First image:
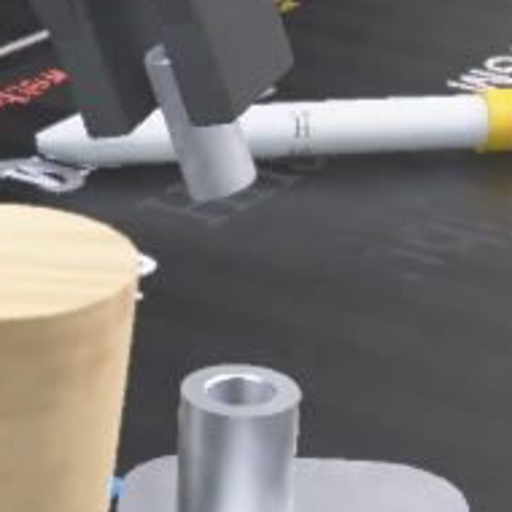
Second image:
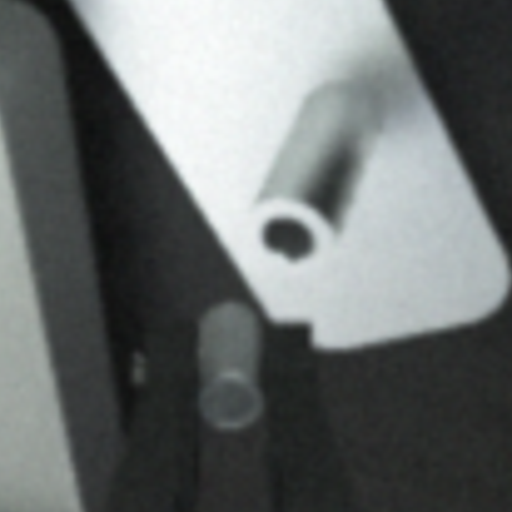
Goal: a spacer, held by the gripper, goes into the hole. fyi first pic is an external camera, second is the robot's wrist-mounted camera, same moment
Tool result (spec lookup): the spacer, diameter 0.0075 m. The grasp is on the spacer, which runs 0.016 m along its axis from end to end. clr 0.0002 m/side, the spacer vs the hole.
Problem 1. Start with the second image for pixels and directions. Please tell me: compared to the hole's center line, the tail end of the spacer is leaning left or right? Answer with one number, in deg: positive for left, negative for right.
-13
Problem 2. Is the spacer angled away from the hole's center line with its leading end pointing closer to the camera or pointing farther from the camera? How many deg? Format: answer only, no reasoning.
16° farther
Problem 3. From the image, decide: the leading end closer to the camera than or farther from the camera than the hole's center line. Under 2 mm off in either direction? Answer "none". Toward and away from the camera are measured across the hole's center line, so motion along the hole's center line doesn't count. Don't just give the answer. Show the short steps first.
The second image: leading end at (230, 329), hole at (288, 239)
The first image: leading end at (223, 184), hole at (240, 390)
Let g be the gap along the axis, d the offset away from the second image's camera, and s the offset to the right in the second image
s ≈ -2.1 mm
In the second image it looks 13.2 mm out along the axis: 0.66 g + 0.75 d + 0.01 s = 13.2
In the first image it looks 22.1 mm out along the axis: 0.9 g + 0.3 d + 0.31 s = 22.1
Solving: g = 27.5 mm, d = -6.5 mm
So: Closer
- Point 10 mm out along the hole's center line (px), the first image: (245, 311)
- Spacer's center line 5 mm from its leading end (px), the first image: (209, 142)
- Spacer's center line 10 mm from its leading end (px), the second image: (230, 373)
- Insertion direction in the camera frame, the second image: [0.30, -0.69, 0.66]
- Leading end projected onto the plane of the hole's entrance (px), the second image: (289, 201)
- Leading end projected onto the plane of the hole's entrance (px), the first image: (211, 411)
